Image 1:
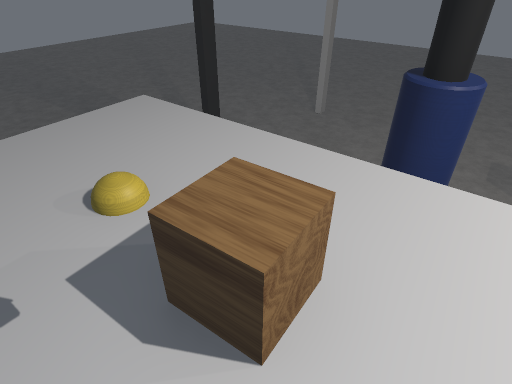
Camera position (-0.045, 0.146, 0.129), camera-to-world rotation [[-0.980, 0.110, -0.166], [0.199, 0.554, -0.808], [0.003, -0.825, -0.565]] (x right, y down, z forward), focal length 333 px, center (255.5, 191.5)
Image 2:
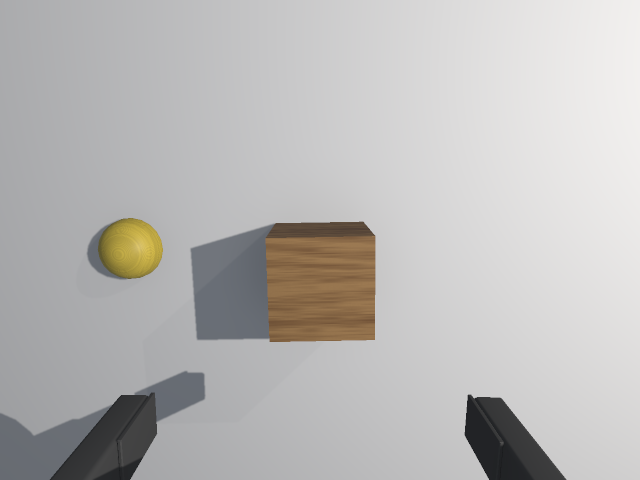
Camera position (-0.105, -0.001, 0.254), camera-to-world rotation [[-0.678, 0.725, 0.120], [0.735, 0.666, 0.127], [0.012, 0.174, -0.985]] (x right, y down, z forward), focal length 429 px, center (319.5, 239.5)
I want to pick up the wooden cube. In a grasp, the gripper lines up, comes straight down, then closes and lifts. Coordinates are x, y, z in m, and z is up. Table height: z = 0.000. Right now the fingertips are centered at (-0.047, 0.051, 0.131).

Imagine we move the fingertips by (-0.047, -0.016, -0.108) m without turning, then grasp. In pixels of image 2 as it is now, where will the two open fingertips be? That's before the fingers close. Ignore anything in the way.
(260, 222) and (438, 224)

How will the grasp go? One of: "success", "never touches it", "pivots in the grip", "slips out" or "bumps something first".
slips out

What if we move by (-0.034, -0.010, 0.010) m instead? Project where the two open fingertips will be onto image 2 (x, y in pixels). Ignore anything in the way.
(191, 329) and (540, 332)

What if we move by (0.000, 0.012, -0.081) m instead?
(234, 335) and (427, 337)

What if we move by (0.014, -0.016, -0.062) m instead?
(158, 333) and (372, 335)
